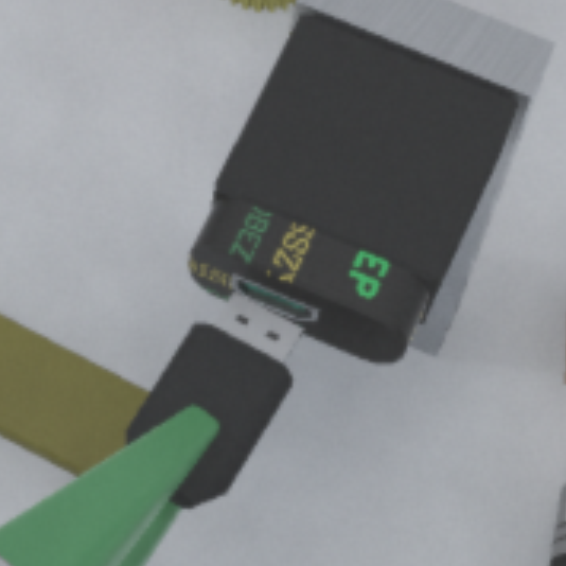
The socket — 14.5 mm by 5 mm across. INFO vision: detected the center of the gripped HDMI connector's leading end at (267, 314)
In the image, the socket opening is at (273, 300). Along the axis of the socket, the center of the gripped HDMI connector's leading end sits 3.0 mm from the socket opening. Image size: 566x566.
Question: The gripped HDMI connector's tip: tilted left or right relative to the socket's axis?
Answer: right
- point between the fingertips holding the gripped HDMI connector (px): (202, 435)
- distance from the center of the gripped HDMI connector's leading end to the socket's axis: 0.1 mm
